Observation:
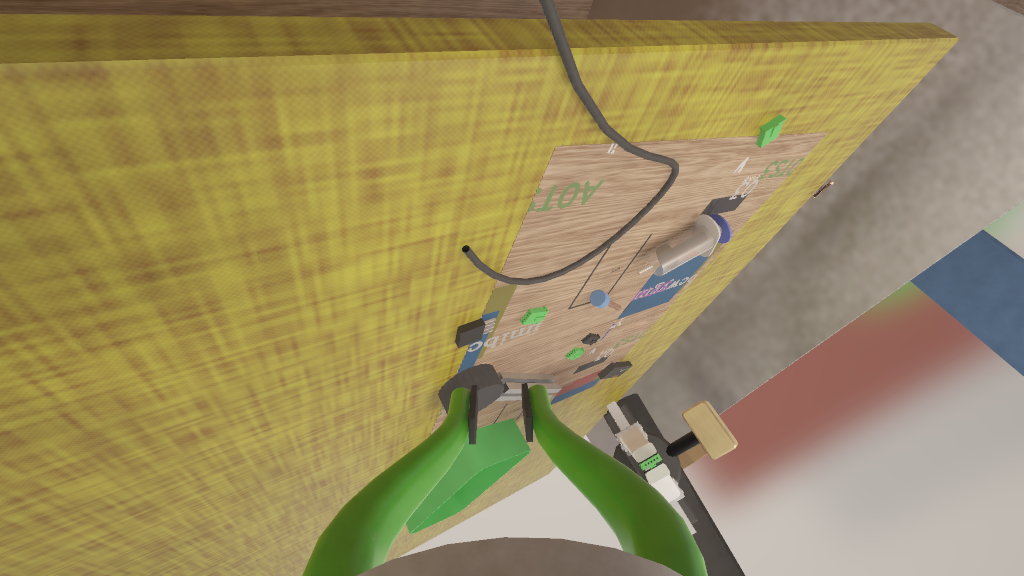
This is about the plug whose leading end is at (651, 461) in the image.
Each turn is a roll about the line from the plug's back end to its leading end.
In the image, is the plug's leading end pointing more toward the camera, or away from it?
toward
